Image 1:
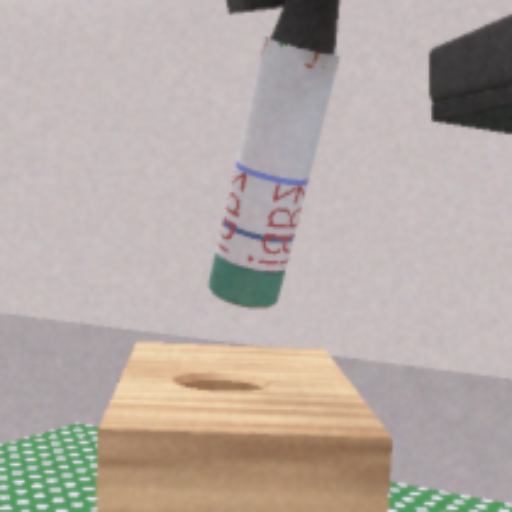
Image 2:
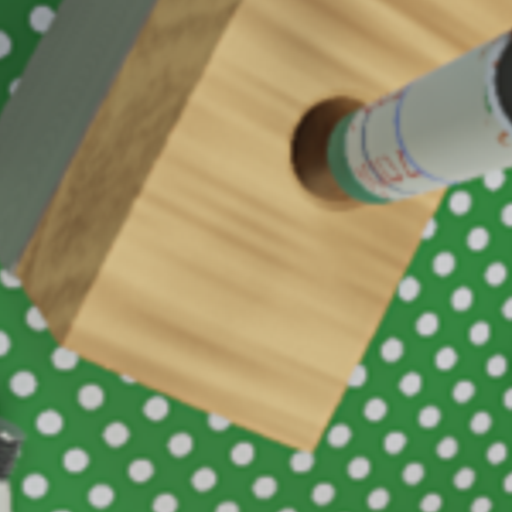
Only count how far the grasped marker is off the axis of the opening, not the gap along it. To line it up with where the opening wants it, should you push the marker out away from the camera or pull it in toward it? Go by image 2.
Push out

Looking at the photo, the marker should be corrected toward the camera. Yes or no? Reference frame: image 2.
No

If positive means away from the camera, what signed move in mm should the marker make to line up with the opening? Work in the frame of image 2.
+3.8 mm

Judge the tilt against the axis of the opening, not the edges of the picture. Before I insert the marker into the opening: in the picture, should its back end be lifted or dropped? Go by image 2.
Dropped

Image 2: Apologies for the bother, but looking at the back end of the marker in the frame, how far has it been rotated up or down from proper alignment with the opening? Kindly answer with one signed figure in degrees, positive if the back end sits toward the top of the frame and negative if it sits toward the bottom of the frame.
+14°

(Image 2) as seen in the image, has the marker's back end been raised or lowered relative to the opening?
it's been raised.

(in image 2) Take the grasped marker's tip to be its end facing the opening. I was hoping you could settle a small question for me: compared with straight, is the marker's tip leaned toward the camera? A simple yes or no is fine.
No

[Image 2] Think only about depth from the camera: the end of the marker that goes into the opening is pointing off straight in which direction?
Away from the camera

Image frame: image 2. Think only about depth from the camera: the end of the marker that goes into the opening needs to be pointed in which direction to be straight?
Toward the camera
